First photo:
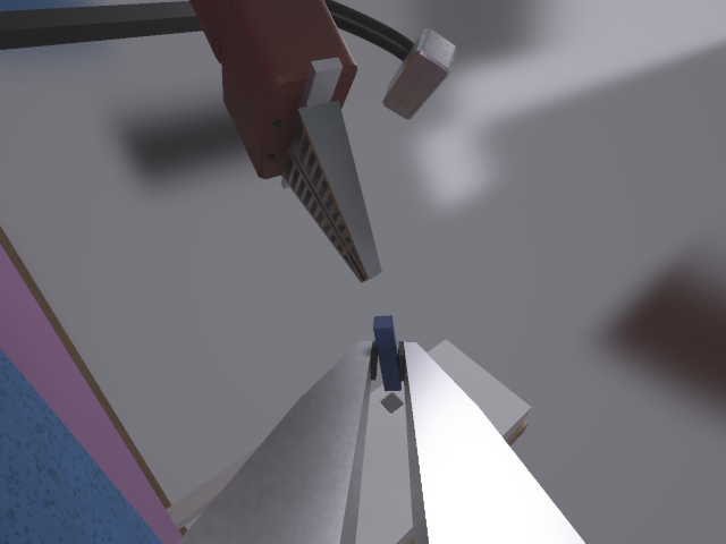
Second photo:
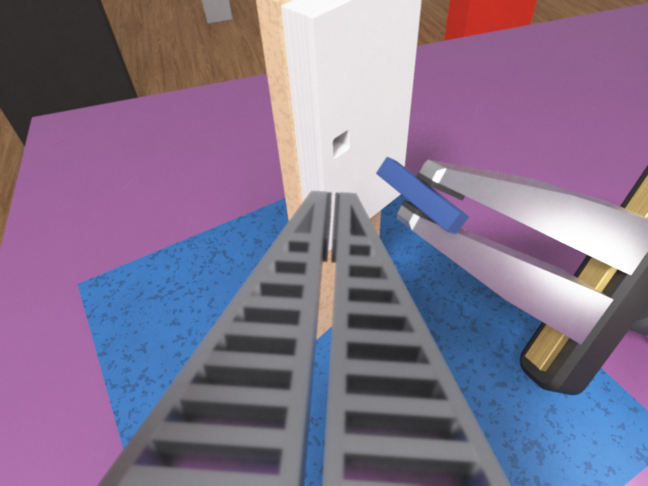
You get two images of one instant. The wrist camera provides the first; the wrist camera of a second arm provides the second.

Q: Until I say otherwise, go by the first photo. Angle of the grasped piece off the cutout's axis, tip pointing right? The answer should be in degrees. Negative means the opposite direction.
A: 8

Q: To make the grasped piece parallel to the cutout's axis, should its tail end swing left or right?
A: Right
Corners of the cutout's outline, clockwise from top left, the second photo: [333, 139], [348, 129], [348, 148], [333, 158]
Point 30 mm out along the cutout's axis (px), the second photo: [396, 174]
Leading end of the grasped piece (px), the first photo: [393, 384]
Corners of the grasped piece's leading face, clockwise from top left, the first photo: [384, 378], [401, 377], [401, 390], [384, 391]

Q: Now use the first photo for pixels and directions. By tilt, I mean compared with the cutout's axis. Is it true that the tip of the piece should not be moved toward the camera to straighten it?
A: Yes

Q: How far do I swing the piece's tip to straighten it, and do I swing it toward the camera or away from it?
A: 7°, away from the camera
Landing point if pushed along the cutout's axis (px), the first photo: [392, 408]
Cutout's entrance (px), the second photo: [341, 144]
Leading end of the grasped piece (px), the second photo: [386, 167]
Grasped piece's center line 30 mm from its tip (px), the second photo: [438, 208]
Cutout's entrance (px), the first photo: [391, 402]
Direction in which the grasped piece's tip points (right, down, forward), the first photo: [0.15, 0.84, 0.52]

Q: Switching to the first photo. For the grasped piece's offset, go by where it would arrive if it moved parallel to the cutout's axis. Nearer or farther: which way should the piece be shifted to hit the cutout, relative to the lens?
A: Farther

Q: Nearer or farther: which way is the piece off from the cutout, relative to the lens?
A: Nearer
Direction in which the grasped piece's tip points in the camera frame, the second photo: [-0.57, -0.61, 0.55]
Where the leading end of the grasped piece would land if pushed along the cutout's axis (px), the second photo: [345, 145]
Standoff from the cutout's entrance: 23 mm
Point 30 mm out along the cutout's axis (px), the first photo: [392, 369]
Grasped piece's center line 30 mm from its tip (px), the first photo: [385, 338]
